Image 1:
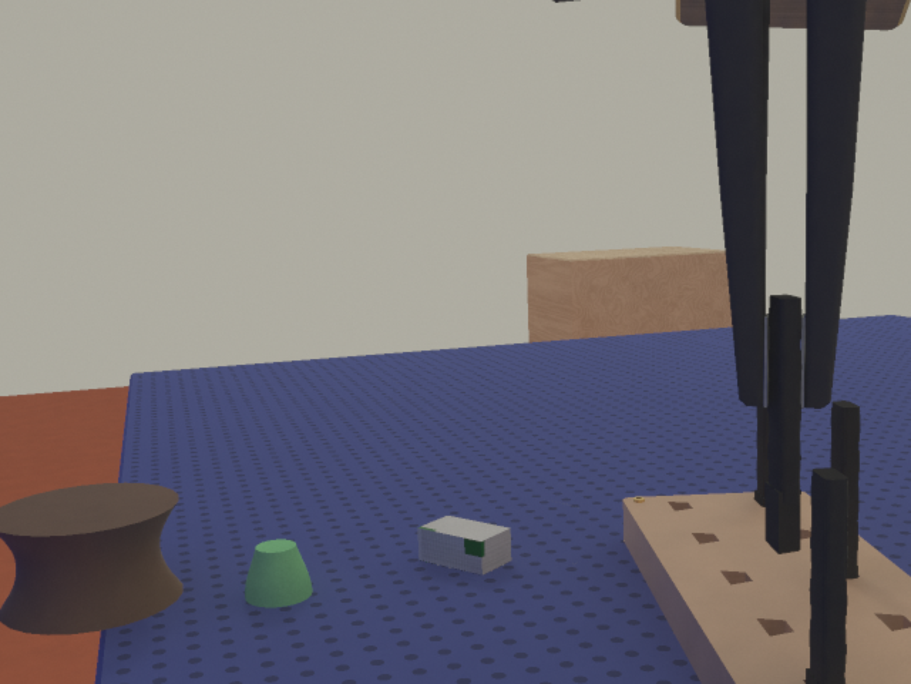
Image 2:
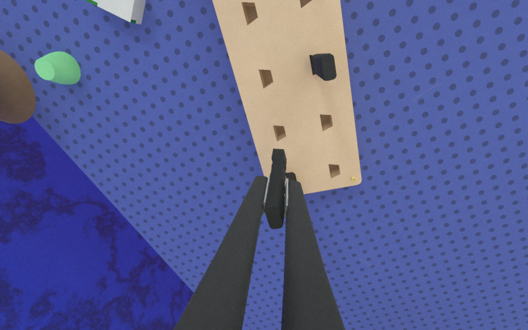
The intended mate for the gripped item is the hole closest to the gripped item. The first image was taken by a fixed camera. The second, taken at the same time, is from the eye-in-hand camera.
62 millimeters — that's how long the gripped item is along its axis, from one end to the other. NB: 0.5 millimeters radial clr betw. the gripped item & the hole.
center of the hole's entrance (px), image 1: (776, 626)
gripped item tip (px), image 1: (783, 547)
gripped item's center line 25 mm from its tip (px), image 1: (784, 448)
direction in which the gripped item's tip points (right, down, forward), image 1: [0.04, 0.99, 0.14]
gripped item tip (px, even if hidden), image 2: (280, 155)
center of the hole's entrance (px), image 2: (280, 132)
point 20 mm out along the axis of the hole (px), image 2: (278, 142)
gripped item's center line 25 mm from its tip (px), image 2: (278, 173)
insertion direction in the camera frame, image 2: [0.09, -0.42, 0.90]
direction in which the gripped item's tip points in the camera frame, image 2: [0.09, -0.42, 0.90]
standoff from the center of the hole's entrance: 23.5 mm
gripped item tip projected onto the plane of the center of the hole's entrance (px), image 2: (281, 142)
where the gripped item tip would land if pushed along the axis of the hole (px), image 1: (783, 637)
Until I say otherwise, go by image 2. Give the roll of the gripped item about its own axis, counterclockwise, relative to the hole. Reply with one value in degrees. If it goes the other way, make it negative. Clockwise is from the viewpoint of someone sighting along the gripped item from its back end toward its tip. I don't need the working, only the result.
0.6
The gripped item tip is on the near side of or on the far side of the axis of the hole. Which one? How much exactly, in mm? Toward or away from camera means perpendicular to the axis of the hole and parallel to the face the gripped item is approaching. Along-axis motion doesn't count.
far side, 6.8 mm
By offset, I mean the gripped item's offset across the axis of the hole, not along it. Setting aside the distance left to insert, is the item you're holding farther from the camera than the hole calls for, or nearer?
Farther
